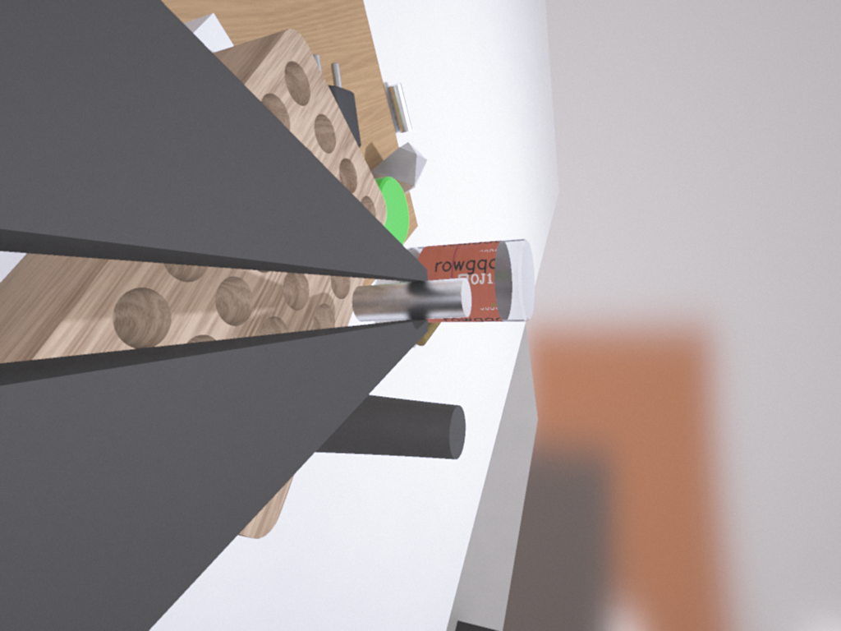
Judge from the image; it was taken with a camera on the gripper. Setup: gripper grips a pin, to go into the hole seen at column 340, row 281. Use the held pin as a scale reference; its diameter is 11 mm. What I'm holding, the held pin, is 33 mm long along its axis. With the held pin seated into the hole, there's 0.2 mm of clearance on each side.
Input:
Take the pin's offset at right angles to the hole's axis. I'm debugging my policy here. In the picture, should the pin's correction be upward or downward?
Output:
Upward

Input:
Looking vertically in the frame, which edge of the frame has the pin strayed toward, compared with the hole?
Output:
The bottom edge

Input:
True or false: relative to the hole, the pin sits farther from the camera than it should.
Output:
False

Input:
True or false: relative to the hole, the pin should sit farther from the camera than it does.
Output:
True

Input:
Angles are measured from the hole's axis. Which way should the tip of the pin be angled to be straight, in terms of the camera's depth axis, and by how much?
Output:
Away from the camera, 3°

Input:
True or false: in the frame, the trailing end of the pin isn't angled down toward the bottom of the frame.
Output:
True
